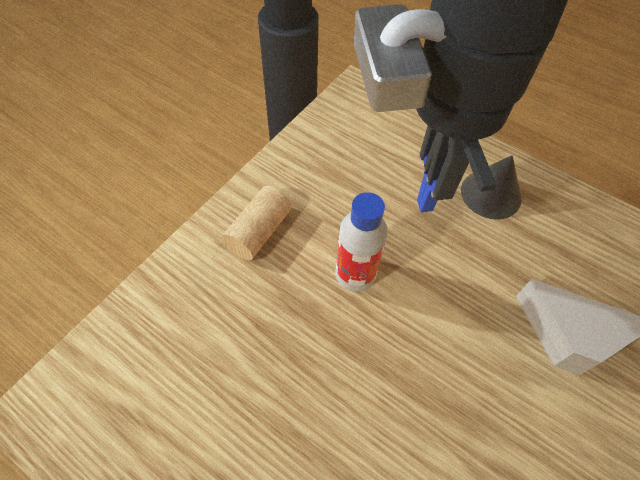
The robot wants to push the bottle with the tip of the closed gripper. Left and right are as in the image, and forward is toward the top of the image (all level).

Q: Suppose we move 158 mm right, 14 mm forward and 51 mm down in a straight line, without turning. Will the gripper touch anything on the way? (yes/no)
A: no
